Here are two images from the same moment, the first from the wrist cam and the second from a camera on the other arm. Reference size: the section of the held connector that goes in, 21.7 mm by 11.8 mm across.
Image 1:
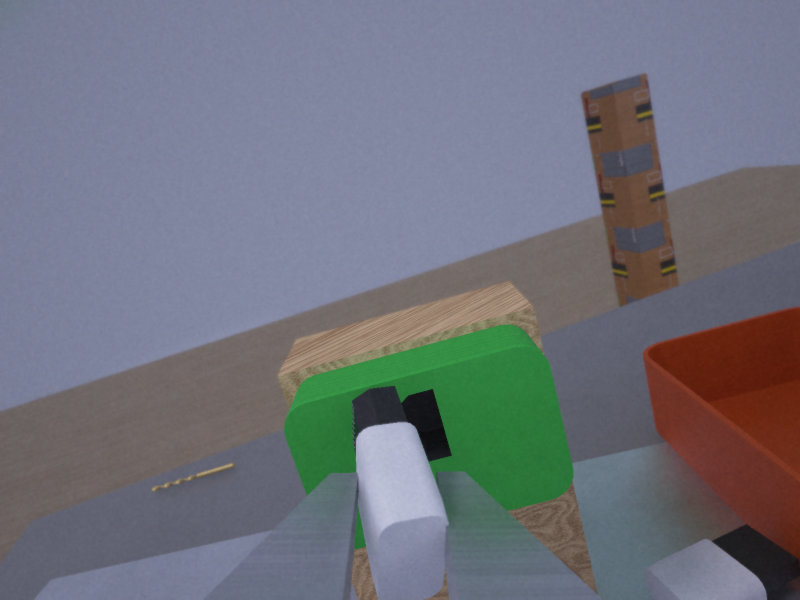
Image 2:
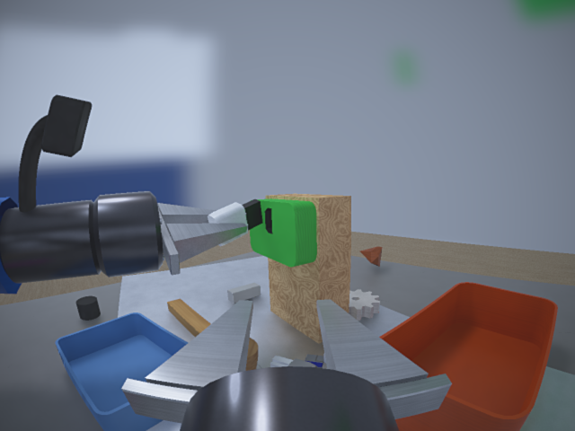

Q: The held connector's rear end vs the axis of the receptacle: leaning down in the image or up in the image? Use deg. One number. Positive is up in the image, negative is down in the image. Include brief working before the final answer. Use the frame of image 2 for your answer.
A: Leading end at (257, 210)
20 mm back along its center line: (239, 218)
If it were straight, that would be at (236, 212)
The difference has a component of 7.0 px down in the image
At about 1.17 px/mm, that's 7.0 / 1.17 = 6.0 mm
Its rear end leans asin(6.0 / 20) = 17° that way, so its leading end points up in the image
Answer: -17
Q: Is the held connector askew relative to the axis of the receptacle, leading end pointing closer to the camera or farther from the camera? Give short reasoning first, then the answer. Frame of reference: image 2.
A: If it were straight, the held connector would be seen about 63° from end-on
It's seen about 58° from end-on
Its rear end leans 63 - 58 = 5° closer to the camera, so its leading end points farther from the camera
Answer: farther
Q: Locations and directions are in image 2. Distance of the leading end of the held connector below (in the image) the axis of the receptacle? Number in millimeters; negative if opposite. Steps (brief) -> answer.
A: Leading end at (257, 210), receptacle at (268, 220)
Gap along the axis ≈ 3.8 mm
Pushed straight in, it lands at (261, 209)
Its miss has a component of 11.5 px up in the image
Scale that way ≈ 1.14 px/mm
Offset = 11.5 / 1.14 = 10.1 mm
Answer: -10.1
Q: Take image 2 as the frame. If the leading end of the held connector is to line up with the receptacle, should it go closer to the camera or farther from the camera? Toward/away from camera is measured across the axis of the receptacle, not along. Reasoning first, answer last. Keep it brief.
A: Image 2: leading end at (257, 210), receptacle at (268, 220)
Image 1: leading end at (373, 418), receptacle at (422, 428)
Let g be the gap along the axis, d the offset away from image 2's camera, and s the offset downward in image 2
s ≈ -10.1 mm
In image 2 it looks 8.5 mm out along the axis: 0.87 g + 0.49 d + 0.01 s = 8.5
In image 1 it looks -13.3 mm across the axis (right is positive): -0.96 d + 0.28 s = -13.3
Solving: g = 3.7 mm, d = 10.9 mm
Answer: closer
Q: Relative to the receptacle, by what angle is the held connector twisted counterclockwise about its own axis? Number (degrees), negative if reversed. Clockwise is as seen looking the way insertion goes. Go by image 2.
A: -15
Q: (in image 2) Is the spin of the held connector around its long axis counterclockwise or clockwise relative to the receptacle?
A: clockwise
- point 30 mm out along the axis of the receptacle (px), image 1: (429, 489)
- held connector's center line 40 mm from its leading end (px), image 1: (406, 540)
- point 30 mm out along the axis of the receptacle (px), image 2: (236, 224)
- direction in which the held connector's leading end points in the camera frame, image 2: [0.71, -0.38, 0.60]
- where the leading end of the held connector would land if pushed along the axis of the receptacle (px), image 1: (373, 412)
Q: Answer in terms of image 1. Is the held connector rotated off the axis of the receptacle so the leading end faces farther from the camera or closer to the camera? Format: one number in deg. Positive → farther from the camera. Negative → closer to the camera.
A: -14
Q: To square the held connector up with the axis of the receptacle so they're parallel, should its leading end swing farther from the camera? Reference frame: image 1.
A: yes
